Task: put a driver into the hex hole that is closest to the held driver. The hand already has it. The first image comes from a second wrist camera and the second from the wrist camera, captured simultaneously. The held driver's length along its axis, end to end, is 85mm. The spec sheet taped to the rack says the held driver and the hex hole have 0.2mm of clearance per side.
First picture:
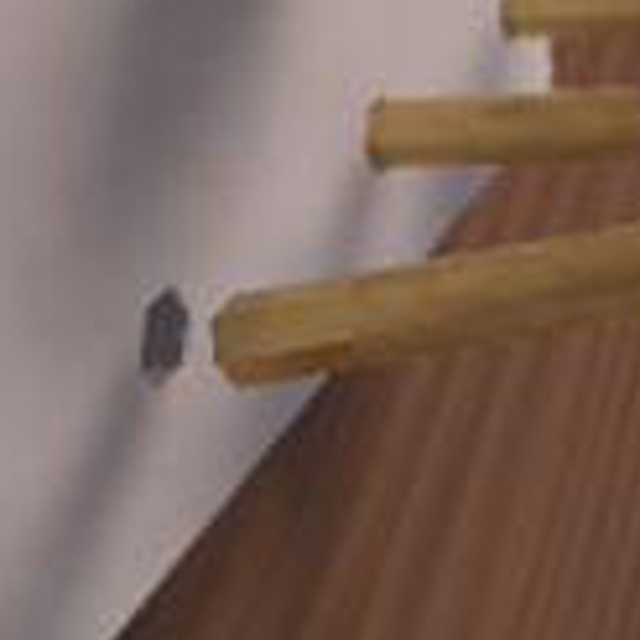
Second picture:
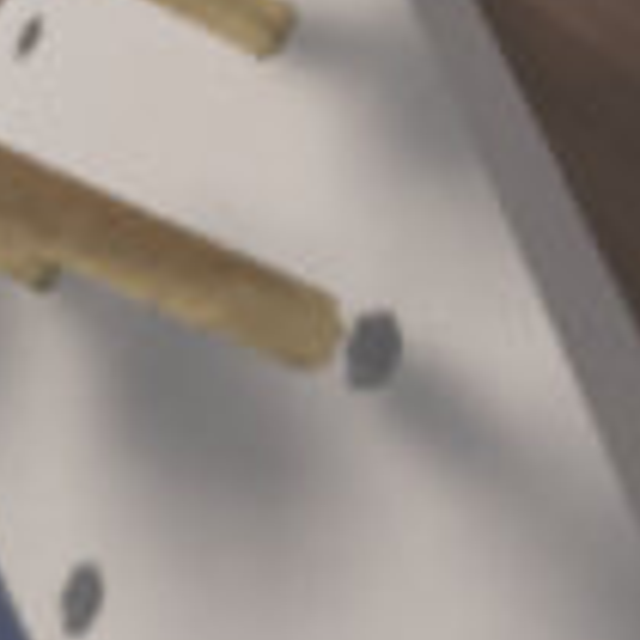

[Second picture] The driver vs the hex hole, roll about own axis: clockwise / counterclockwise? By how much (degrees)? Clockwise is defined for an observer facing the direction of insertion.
0°
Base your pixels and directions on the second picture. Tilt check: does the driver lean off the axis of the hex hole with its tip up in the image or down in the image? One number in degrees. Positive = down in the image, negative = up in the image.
-3
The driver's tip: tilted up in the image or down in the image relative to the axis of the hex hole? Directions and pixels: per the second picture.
up
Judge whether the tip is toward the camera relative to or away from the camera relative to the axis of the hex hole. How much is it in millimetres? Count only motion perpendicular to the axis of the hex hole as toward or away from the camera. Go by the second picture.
1.1 mm toward
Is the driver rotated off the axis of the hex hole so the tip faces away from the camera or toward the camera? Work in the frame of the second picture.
toward
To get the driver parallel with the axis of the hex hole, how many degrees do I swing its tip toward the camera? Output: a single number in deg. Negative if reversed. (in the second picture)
-6
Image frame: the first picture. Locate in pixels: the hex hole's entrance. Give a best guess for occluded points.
x=167, y=338
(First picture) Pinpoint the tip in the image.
x=229, y=342
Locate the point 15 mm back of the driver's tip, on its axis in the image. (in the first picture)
x=435, y=306
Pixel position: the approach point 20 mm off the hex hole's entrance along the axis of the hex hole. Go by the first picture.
x=439, y=322
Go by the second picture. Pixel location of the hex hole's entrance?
x=370, y=349
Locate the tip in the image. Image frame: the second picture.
x=323, y=336
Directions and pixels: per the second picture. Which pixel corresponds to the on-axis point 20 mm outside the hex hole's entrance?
x=170, y=245
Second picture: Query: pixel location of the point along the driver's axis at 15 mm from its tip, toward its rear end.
x=159, y=261
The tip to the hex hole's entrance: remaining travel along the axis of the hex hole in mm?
5.1 mm
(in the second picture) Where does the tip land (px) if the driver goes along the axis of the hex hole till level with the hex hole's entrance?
x=374, y=363
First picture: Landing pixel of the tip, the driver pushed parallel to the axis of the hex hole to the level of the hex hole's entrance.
x=157, y=346
